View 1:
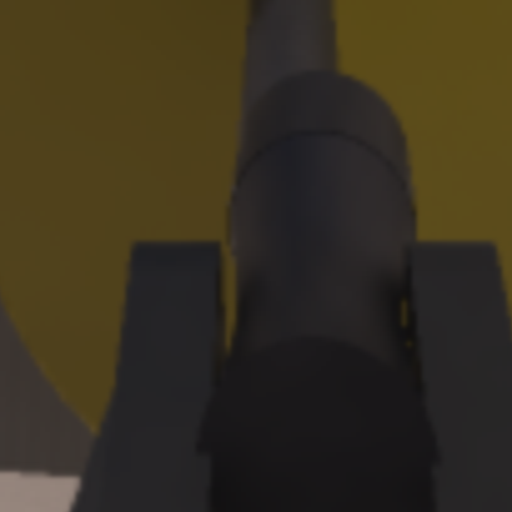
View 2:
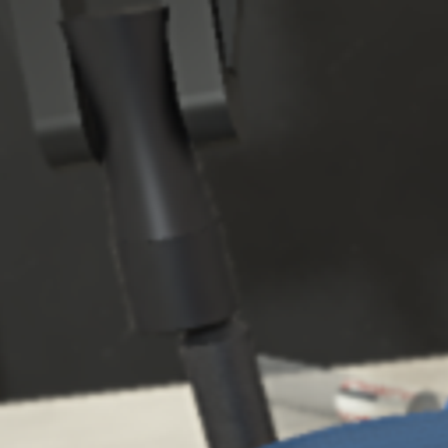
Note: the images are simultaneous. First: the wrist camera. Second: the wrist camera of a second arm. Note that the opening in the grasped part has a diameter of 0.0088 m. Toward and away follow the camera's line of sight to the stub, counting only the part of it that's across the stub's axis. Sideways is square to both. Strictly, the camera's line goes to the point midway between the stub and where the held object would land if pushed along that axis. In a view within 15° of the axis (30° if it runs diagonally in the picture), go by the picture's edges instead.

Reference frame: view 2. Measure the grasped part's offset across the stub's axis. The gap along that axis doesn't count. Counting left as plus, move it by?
-2.4 mm
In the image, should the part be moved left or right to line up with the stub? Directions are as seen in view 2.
Right
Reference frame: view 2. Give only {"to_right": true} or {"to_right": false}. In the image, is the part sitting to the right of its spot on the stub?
{"to_right": false}
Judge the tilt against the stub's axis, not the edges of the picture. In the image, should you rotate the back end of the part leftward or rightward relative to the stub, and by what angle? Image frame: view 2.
Leftward, 2°
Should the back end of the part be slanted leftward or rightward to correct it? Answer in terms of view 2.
It should be slanted leftward.
